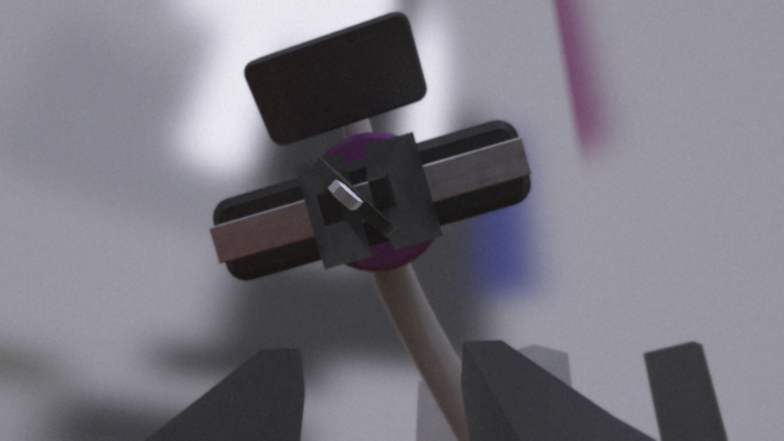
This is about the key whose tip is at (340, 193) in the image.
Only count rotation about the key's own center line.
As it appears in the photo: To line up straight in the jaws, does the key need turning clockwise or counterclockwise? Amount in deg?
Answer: clockwise, 31°

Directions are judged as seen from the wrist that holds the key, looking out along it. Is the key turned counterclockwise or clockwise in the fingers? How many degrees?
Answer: clockwise, 31°

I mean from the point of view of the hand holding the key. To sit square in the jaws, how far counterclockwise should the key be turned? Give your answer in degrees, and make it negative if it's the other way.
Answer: +31

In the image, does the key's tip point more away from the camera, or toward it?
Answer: toward

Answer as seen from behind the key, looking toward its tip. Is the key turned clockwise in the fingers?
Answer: yes
